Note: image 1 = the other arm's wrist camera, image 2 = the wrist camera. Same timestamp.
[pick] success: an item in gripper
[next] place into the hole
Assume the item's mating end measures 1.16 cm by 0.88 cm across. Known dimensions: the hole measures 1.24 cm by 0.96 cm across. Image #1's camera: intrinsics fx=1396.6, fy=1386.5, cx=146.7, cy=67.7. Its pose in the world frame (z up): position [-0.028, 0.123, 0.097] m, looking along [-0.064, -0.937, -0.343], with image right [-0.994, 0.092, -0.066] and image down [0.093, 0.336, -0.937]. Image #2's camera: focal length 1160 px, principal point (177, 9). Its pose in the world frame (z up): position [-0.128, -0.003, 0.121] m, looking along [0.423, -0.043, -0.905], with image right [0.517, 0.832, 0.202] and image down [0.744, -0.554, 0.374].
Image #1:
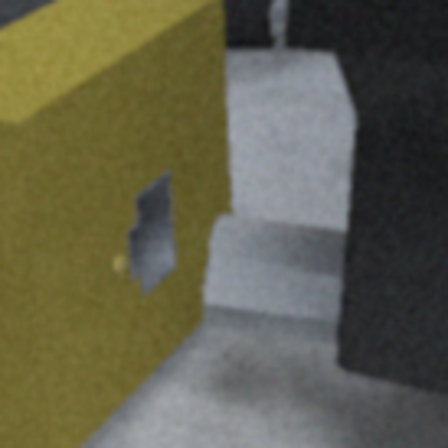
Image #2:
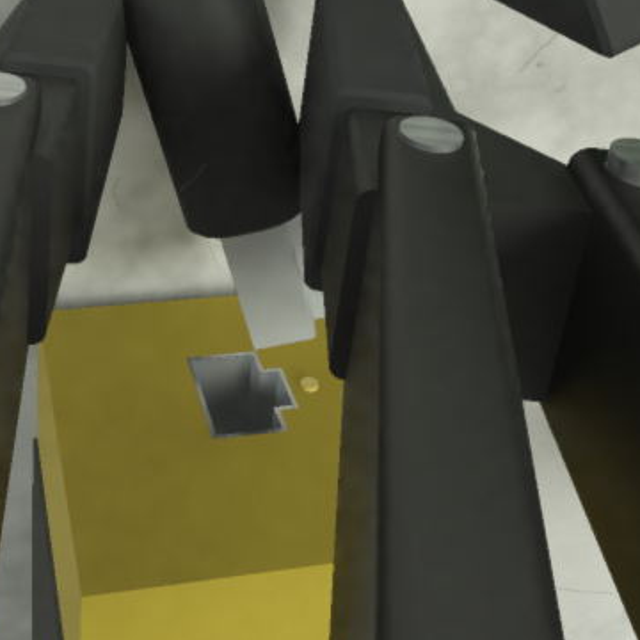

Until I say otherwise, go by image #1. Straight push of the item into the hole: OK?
Not yet. Tilt the item's rear end 4° toward the bottom of the picture and 19° nearer to the camera, pivoting on its tip. Twist it 16° anticlockwise, as seen from its rear end. Shift the item 2.9 mm toward the top of the picture and 4.1 mm further from the camera. Then guide it straight in.
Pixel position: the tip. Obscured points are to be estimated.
(211, 269)
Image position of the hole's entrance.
(155, 233)
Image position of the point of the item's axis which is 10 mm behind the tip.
(299, 281)
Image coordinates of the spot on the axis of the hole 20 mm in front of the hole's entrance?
(309, 263)
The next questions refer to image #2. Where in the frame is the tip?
(284, 312)
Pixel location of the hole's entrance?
(235, 393)
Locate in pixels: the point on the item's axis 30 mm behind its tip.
(212, 69)
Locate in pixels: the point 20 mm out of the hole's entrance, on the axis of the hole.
(248, 240)
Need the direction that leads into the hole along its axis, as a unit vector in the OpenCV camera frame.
[-0.05, 0.93, 0.37]
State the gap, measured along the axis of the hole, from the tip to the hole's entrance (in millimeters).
10.1 mm
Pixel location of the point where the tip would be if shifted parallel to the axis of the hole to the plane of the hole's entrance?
(277, 386)
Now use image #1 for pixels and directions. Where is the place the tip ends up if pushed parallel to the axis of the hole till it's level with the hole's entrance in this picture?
(134, 253)
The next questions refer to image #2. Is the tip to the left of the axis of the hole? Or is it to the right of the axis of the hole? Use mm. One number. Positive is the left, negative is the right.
-4.6
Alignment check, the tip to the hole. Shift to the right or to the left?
left
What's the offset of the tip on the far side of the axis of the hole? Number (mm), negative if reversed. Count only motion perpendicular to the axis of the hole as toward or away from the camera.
1.9
